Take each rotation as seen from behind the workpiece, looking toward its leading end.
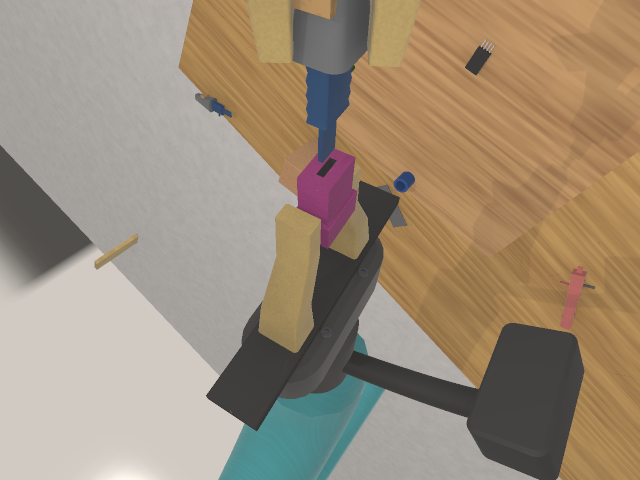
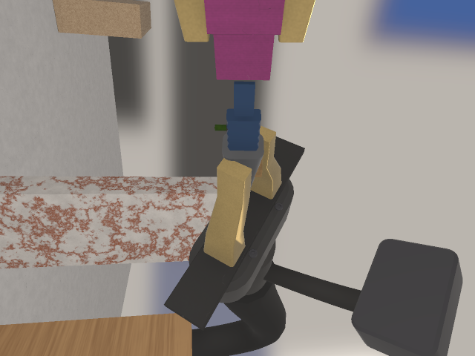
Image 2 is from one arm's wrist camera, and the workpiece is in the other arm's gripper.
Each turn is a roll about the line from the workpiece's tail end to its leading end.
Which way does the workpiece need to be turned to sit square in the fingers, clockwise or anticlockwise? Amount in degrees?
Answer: 28° anticlockwise
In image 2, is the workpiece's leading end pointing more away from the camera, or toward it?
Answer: toward
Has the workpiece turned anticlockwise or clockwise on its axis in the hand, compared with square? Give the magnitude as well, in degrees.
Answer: 28° clockwise
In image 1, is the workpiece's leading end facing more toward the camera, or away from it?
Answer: away
